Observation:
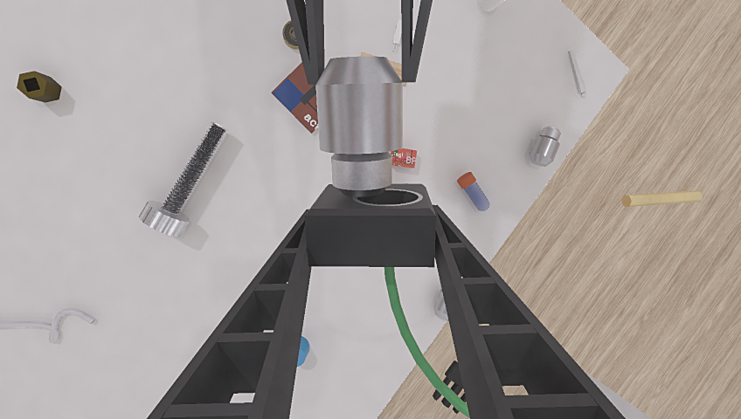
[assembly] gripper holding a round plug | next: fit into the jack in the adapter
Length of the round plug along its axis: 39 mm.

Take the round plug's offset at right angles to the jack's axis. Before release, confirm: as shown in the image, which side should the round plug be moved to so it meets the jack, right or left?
Right
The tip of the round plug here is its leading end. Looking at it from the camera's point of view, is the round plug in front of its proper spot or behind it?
behind
